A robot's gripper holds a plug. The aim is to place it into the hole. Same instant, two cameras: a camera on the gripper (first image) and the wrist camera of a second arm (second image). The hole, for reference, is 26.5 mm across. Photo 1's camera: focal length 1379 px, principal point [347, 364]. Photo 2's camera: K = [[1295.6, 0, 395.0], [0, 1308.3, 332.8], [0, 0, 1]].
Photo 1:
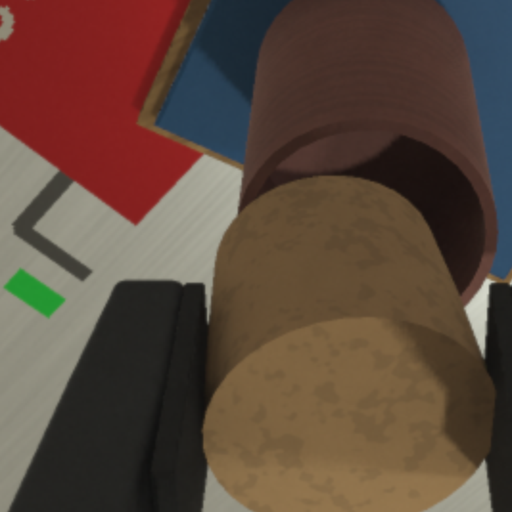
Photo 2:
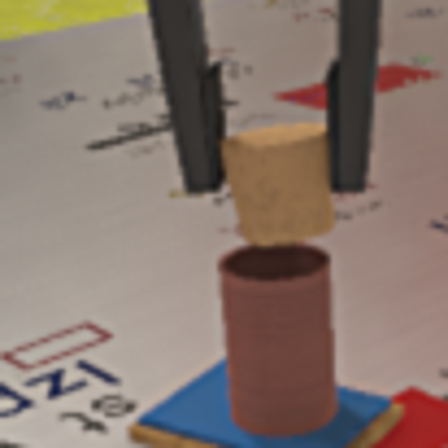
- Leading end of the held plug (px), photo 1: [325, 268]
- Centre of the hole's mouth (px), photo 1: [366, 238]
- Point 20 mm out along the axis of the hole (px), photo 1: [369, 339]
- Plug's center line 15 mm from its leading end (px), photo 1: [340, 361]
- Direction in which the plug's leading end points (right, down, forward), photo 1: [-0.11, -0.66, 0.74]
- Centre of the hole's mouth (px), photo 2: [274, 260]
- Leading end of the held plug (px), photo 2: [289, 232]
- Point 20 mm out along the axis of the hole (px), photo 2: [269, 186]
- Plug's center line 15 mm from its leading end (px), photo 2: [280, 174]
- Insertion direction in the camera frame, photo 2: [0.02, 0.91, 0.42]
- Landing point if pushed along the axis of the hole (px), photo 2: [291, 261]
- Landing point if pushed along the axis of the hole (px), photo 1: [326, 229]

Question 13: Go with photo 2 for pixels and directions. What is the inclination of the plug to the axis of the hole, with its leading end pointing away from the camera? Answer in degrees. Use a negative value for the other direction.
-7.1

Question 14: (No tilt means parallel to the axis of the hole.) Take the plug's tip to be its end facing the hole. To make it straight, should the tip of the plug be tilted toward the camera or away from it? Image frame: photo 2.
The tip should be tilted 7.1° away from the camera.

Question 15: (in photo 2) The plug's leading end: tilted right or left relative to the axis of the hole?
Right

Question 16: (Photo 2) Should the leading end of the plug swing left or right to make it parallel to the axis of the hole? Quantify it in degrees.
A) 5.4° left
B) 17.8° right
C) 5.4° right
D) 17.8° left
A

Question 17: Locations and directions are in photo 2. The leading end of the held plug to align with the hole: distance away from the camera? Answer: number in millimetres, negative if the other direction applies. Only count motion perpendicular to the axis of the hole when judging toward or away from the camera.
1.7

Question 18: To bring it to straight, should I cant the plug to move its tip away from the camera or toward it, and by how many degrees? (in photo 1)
Tip away from the camera, 6.3°

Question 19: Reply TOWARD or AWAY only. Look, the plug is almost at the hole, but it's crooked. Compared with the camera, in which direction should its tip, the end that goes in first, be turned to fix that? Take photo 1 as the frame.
AWAY

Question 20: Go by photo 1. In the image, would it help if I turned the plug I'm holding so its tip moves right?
Yes

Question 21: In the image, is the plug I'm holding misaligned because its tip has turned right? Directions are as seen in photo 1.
No
